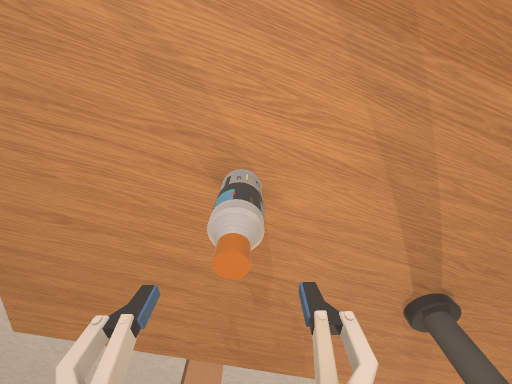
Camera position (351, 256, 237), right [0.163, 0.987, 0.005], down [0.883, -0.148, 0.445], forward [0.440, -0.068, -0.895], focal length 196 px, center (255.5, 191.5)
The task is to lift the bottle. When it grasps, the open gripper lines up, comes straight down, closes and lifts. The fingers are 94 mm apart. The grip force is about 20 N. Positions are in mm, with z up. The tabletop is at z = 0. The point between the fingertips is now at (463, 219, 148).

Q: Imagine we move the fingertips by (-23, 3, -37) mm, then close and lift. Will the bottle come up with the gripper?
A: No

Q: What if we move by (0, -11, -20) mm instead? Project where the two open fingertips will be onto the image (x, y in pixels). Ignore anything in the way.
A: (156, 268) and (279, 266)

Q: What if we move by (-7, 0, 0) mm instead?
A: (155, 282) and (298, 279)

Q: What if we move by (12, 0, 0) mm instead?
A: (165, 301) and (300, 298)

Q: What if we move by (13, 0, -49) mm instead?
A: (187, 252) and (289, 250)
